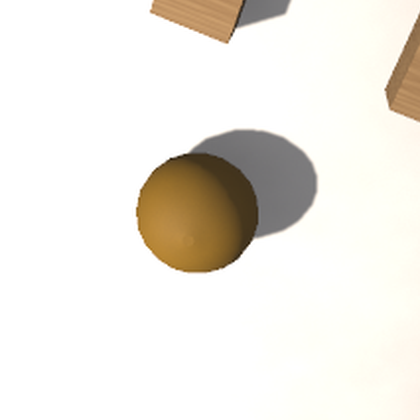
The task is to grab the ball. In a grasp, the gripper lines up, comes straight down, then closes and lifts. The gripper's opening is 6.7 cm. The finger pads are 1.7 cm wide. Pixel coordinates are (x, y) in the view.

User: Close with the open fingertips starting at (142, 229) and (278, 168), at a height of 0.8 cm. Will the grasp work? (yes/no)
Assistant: yes
